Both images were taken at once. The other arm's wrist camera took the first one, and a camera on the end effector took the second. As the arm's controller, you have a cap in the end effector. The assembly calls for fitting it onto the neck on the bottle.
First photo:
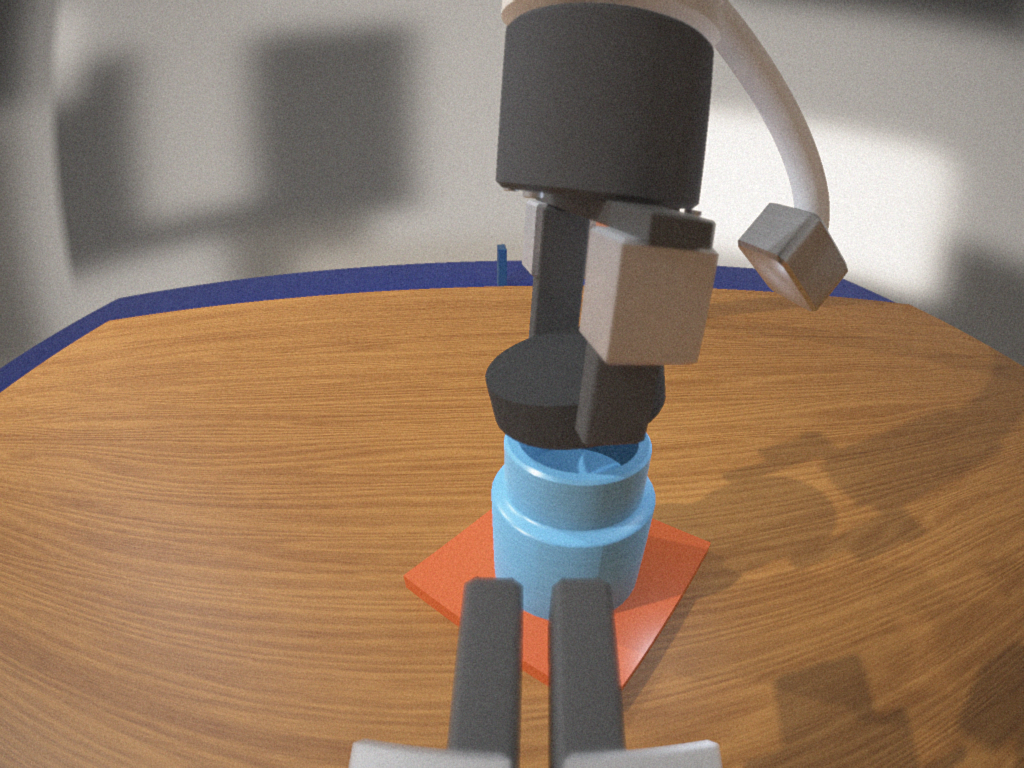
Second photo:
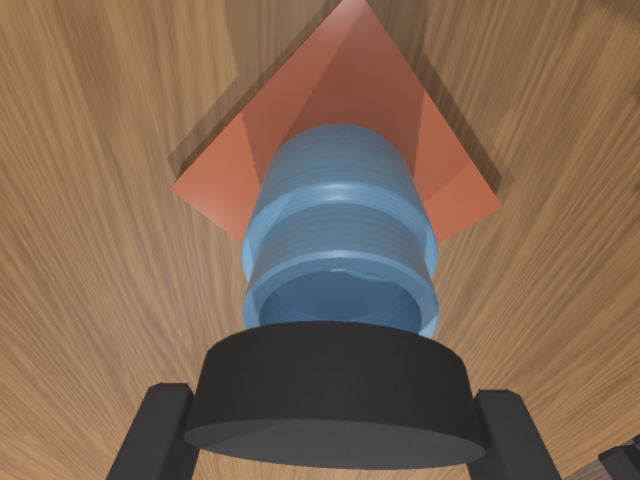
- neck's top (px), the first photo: (578, 436)
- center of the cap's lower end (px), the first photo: (579, 399)
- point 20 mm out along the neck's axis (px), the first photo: (582, 384)
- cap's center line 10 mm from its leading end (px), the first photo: (575, 372)
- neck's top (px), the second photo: (339, 327)
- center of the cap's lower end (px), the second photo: (332, 377)
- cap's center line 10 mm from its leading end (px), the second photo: (331, 426)
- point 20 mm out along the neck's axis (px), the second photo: (341, 405)
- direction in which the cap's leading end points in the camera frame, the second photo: [0.05, -0.77, 0.63]
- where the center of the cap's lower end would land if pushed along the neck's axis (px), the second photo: (332, 328)
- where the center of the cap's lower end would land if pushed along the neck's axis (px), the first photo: (576, 433)
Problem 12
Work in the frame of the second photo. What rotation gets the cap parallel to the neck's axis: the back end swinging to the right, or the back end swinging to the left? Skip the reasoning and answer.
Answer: right
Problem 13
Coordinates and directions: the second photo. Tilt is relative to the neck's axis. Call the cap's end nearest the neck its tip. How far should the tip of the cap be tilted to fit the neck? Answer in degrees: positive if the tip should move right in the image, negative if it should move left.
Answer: -2°
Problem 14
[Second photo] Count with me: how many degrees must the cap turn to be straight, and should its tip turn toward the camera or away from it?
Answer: 11 degrees, away from the camera.
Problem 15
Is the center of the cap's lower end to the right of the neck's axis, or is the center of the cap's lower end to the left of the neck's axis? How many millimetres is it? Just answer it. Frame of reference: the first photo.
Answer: left, 0.8 mm
